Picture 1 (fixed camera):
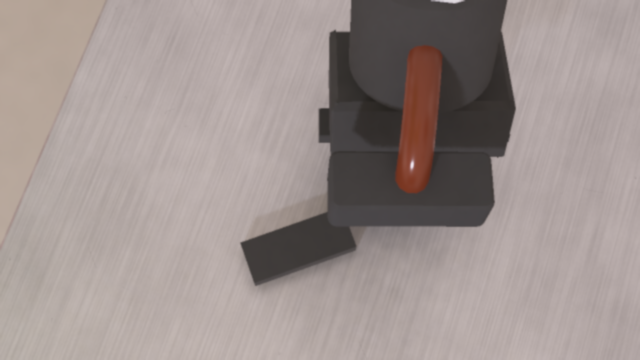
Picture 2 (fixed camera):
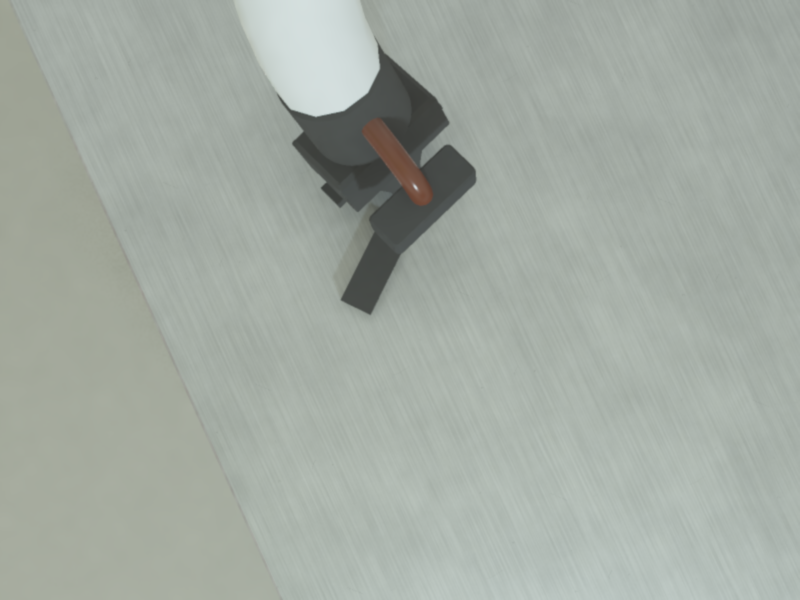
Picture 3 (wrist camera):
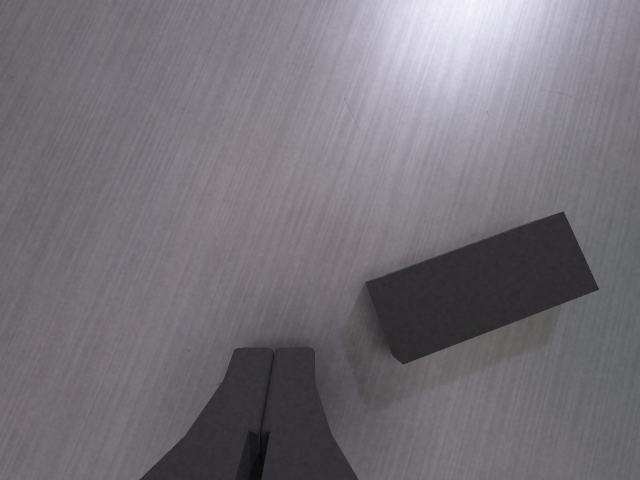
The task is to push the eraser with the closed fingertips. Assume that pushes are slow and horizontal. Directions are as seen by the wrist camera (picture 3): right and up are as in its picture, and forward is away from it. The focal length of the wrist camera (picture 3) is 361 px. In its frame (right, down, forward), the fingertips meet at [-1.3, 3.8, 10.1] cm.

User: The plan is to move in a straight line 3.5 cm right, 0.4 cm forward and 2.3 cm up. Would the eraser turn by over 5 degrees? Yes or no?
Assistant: Yes

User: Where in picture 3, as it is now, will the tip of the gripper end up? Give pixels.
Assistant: [396, 290]

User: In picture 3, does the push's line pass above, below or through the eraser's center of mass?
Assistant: Above it

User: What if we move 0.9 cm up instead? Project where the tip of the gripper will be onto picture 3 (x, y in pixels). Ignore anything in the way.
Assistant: [275, 343]

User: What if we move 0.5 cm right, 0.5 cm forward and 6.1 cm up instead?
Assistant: [293, 163]
